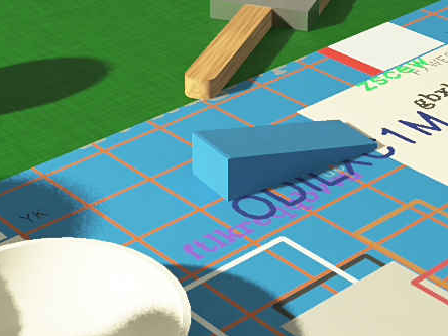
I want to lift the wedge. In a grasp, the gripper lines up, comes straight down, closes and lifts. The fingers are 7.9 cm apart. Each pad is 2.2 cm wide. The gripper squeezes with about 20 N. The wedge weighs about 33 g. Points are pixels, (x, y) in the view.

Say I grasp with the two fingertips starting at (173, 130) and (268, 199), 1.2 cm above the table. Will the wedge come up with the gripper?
Yes.
